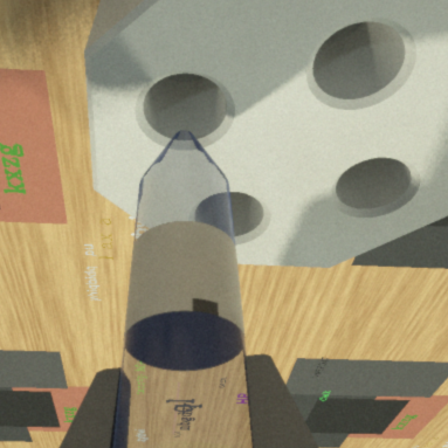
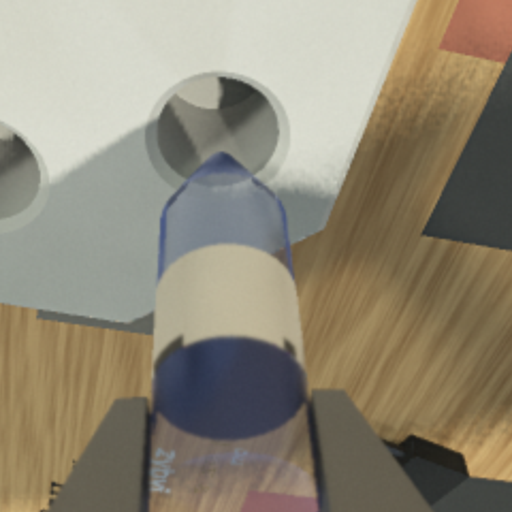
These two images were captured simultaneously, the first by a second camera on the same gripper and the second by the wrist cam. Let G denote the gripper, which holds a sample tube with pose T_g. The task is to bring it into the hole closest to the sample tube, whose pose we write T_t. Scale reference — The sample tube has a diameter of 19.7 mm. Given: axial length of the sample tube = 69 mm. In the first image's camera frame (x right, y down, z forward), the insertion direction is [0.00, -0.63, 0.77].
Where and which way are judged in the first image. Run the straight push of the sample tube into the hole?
Yes. It's lined up and straight, so guide it straight in.
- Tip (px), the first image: (184, 137)
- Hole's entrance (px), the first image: (185, 113)
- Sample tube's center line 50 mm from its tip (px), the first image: (184, 332)
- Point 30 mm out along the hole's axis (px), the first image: (185, 199)
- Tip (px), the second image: (221, 164)
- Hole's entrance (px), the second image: (218, 140)
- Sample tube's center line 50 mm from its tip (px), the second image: (229, 380)
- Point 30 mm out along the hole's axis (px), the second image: (222, 244)
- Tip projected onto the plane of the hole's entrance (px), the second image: (219, 136)
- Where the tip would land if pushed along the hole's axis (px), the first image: (184, 115)
